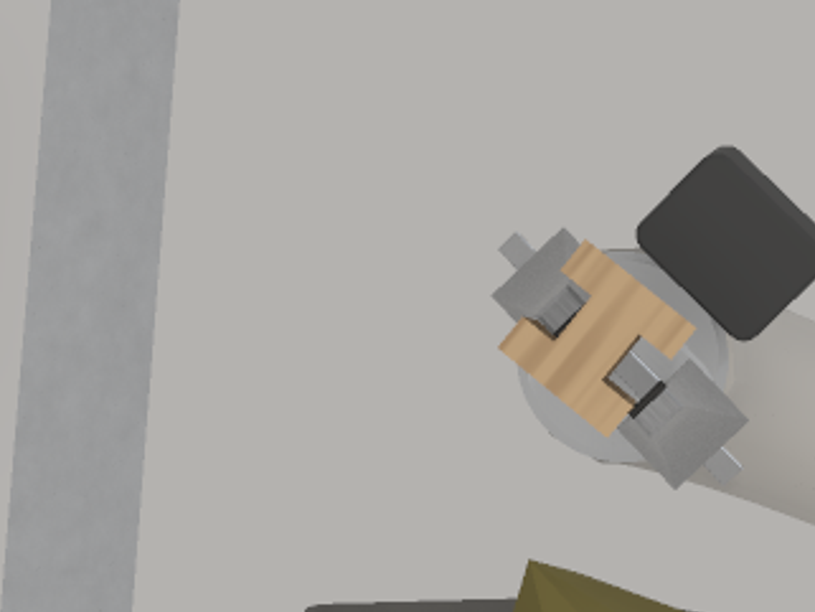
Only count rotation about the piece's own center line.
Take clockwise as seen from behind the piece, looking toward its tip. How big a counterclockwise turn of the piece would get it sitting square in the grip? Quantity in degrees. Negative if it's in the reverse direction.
7.4

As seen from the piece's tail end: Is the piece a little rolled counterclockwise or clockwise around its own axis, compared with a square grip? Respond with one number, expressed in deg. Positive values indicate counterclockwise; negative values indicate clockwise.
-7.4
